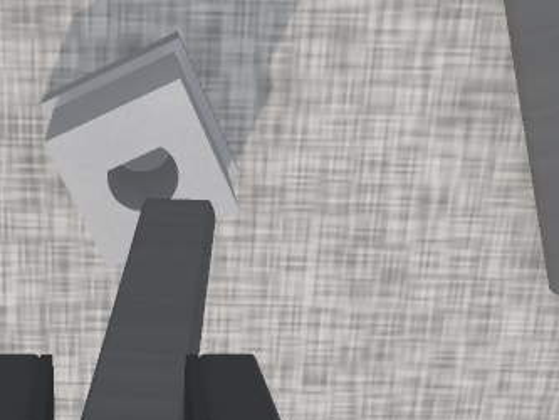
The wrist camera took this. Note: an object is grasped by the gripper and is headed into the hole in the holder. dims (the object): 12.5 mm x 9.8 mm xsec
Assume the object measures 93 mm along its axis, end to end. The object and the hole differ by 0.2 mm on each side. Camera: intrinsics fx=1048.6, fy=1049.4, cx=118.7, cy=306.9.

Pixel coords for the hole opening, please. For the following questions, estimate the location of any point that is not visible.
[142, 177]
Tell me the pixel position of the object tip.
[177, 219]
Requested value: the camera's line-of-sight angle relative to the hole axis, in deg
17
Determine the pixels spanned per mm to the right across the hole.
5.5
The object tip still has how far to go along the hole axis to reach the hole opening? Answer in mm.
18.6 mm
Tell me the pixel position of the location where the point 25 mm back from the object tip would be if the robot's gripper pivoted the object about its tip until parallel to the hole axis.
[184, 275]
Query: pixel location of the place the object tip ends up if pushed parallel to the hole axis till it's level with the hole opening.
[173, 186]
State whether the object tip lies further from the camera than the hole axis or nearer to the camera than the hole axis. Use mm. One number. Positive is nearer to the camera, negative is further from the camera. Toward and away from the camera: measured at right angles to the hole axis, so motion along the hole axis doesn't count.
-2.2
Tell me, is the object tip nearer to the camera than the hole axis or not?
No
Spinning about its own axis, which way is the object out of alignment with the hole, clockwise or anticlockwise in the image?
It's out clockwise.
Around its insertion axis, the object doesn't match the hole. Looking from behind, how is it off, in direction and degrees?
Clockwise by 25°
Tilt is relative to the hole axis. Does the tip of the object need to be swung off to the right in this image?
No.
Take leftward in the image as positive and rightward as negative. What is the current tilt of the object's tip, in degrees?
-7°
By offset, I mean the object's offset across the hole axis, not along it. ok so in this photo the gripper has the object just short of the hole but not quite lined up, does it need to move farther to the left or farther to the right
farther to the left
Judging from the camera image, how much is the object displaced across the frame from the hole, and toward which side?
5.4 mm toward the right
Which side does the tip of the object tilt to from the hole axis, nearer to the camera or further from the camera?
Nearer
